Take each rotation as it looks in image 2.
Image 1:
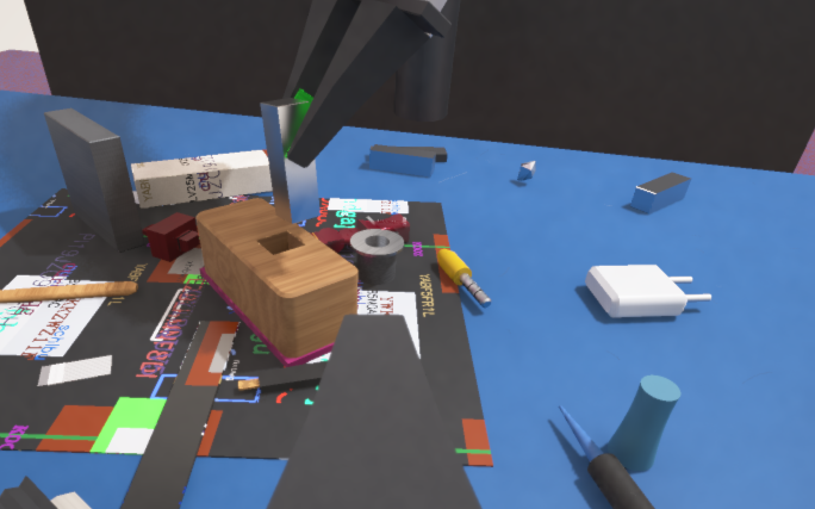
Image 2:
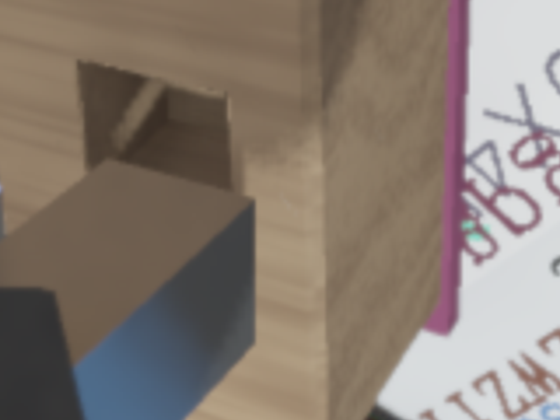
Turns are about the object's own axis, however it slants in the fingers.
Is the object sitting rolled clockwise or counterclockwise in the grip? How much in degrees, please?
Counterclockwise, 10 degrees
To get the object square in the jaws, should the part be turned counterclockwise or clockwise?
Clockwise
